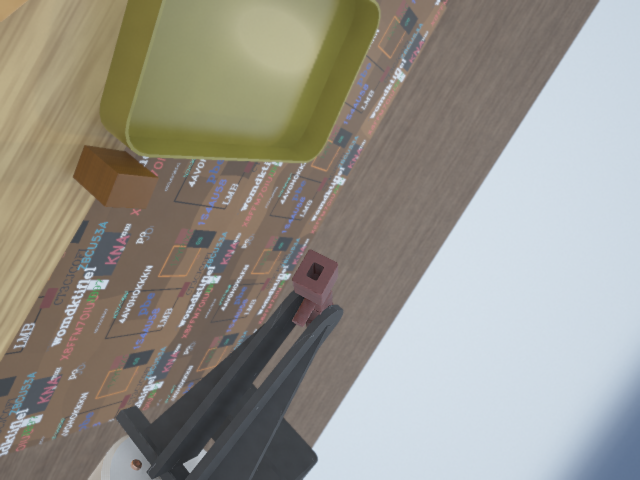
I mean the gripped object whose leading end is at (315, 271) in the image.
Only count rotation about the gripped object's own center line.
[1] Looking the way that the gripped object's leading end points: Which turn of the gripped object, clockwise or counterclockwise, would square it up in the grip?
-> counterclockwise
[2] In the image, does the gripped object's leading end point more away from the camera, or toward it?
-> toward
